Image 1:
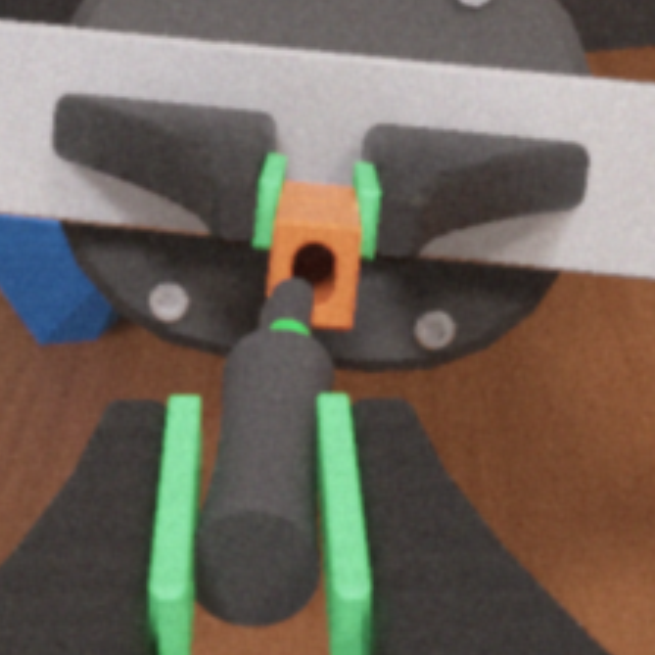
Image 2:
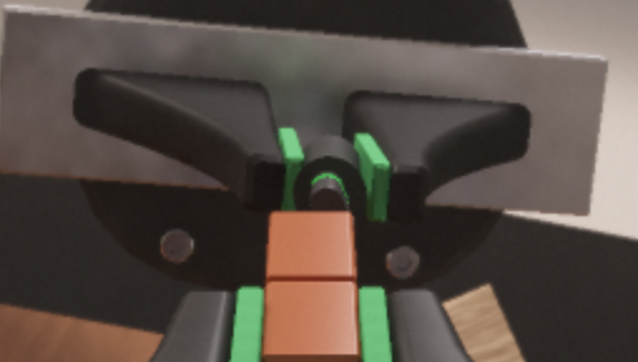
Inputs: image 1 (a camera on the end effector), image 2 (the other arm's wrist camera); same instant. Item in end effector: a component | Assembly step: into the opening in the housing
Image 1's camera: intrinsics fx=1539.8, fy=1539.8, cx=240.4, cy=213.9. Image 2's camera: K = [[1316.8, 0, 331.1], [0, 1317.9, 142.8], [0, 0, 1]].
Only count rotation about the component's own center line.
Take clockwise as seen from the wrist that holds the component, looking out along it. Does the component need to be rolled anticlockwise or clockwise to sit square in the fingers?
Anticlockwise
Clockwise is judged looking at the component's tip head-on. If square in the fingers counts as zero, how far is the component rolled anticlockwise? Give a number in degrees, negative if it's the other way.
27
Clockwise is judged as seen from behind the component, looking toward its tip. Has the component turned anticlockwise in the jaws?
No
